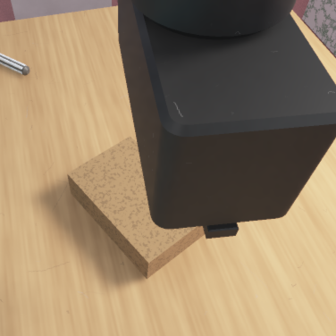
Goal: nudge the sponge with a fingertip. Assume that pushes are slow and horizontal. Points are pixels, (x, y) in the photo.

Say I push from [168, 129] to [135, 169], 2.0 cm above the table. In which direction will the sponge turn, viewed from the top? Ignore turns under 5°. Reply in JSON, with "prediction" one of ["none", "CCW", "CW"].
{"prediction": "CCW"}
